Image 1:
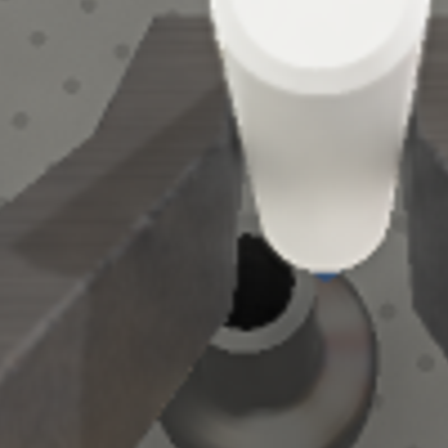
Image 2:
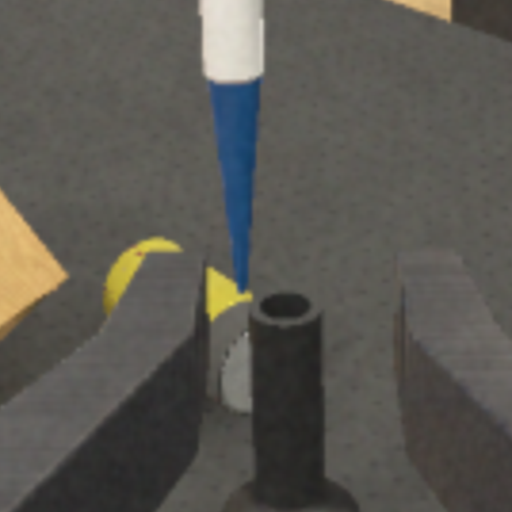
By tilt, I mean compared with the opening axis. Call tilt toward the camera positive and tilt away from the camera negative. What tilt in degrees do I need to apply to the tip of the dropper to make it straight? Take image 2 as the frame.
-4°
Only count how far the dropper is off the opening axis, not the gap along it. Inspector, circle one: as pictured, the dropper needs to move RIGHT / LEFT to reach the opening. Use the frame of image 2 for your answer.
Right
